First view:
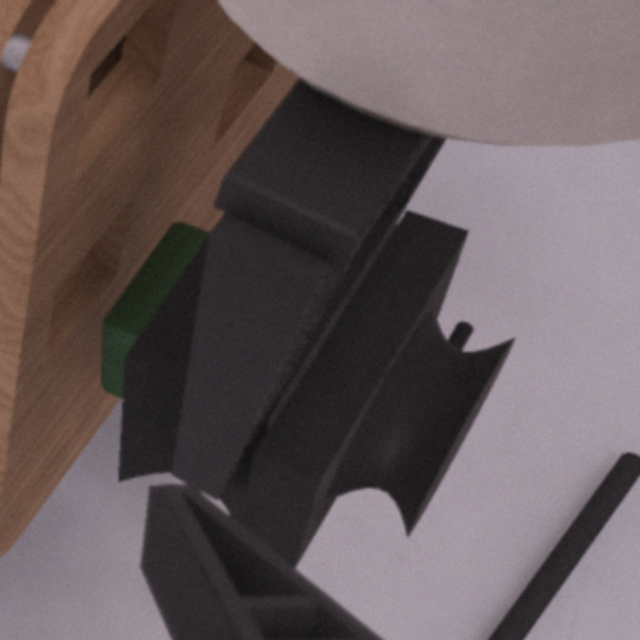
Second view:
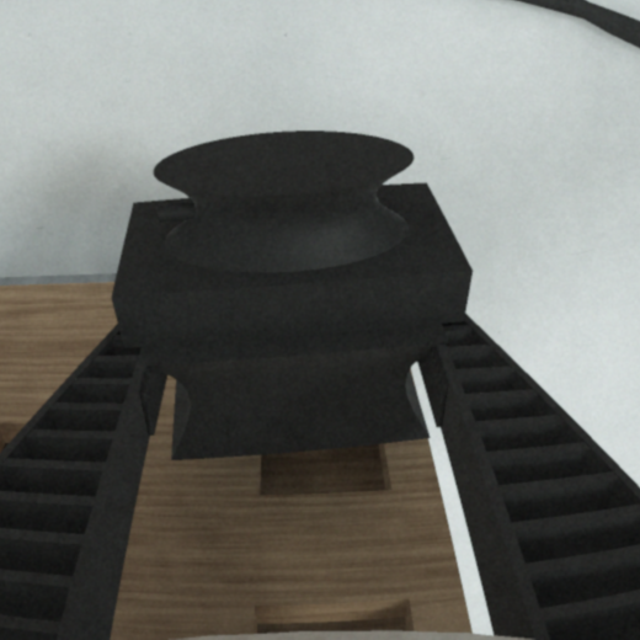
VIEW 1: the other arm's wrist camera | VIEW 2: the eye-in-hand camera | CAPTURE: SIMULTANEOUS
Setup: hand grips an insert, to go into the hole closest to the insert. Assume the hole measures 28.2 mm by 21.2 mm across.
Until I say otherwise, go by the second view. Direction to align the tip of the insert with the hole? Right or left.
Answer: right

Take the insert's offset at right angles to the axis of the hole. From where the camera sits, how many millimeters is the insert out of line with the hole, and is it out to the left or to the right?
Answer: 6.0 mm, to the left

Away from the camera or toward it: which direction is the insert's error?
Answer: Away from the camera.

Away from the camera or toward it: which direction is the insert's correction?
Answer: Toward the camera.

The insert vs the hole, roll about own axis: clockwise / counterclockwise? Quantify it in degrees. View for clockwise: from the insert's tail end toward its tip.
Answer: counterclockwise, 4 degrees

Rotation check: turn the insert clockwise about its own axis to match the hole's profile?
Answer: yes

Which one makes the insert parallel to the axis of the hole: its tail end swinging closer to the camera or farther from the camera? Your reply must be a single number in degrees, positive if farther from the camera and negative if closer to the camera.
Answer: 6

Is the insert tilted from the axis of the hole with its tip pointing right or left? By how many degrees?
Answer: 0 degrees

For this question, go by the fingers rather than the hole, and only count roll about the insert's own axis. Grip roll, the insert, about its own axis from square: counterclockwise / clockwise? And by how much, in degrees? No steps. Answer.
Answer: counterclockwise, 4 degrees
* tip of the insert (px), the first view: (135, 305)
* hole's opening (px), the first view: (88, 282)
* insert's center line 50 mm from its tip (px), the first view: (400, 410)
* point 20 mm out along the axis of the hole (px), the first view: (187, 330)
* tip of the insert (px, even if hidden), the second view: (294, 410)
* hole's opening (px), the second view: (322, 456)
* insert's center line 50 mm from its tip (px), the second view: (286, 215)
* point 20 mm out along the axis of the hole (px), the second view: (322, 389)
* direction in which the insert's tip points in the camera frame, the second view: [0.03, 0.80, 0.60]
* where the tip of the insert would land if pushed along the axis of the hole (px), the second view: (295, 434)
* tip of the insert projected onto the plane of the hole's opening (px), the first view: (99, 287)

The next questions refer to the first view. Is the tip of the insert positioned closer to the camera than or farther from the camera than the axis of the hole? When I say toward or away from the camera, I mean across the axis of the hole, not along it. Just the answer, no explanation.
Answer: farther
